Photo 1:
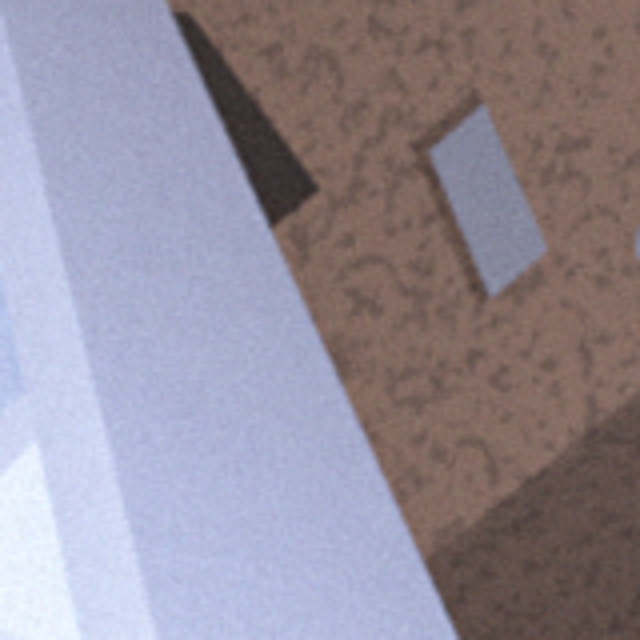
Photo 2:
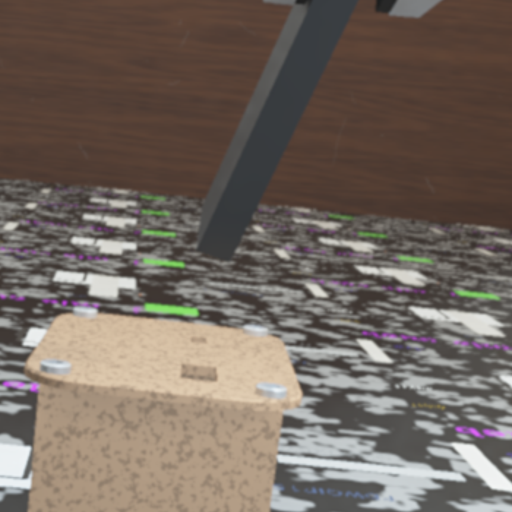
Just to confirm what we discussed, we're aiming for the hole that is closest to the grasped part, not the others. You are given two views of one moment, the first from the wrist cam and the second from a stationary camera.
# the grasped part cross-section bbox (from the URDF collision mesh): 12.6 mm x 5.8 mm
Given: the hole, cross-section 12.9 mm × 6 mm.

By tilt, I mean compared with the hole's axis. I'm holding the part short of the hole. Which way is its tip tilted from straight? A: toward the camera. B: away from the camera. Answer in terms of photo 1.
B
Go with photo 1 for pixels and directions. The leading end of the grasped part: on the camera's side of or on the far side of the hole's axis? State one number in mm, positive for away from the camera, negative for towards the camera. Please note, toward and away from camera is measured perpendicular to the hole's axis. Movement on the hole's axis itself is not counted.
-1.6
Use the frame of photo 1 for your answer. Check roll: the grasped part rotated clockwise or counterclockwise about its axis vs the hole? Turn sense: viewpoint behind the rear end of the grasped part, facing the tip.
Counterclockwise
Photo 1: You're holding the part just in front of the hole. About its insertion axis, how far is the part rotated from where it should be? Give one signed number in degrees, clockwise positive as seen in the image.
-3°
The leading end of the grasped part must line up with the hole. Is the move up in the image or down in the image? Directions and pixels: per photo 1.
Up
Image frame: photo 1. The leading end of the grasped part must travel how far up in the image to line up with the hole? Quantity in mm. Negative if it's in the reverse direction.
1.4
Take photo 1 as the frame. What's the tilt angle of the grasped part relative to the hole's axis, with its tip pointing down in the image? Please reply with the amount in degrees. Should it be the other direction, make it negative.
-5
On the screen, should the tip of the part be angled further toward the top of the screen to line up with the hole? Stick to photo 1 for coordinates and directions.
No
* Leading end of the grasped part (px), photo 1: x=218, y=132
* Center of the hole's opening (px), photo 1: x=477, y=196
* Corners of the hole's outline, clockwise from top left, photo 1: x=410, y=145, x=476, y=86, x=547, y=250, x=478, y=309
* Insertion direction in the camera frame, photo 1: [0.75, 0.26, 0.61]
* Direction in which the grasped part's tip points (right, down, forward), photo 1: [0.35, 0.03, 0.94]
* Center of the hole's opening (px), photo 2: x=198, y=372
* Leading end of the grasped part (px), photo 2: x=214, y=235
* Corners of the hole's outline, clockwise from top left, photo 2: x=181, y=363, x=216, y=367, x=217, y=382, x=180, y=378
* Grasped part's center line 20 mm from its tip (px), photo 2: x=262, y=134
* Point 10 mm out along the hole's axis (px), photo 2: x=205, y=313
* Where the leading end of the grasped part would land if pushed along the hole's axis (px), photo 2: x=198, y=374
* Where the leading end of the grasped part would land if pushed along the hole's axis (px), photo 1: x=487, y=224
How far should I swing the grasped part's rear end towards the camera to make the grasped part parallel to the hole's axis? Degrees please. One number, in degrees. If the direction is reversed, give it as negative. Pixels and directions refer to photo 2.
-29
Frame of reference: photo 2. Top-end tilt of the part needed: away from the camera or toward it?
The top end needs tilting 29° away from the camera.
